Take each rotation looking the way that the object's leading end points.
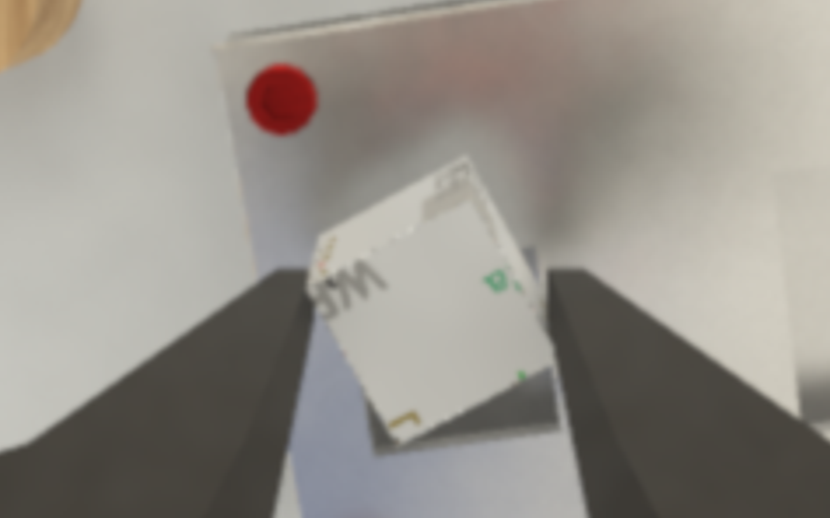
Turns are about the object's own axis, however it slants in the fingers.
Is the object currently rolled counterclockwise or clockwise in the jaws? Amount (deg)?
29 degrees counterclockwise
